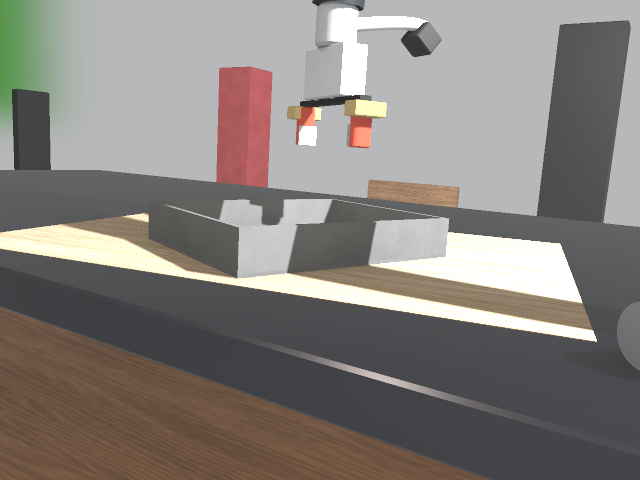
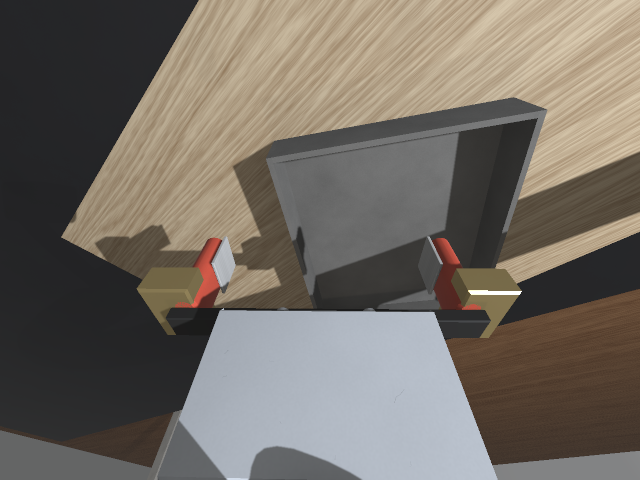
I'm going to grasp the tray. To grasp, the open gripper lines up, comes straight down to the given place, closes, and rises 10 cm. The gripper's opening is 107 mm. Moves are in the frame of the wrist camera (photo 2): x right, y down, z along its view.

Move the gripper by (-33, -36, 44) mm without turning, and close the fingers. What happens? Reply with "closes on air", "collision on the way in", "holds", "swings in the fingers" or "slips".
closes on air

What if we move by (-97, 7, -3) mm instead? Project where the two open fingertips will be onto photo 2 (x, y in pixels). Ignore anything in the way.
(57, 263) and (247, 264)

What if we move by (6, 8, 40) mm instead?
(258, 260) and (408, 260)

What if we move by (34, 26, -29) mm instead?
(284, 310) and (523, 312)

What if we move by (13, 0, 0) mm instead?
(254, 251) and (445, 251)
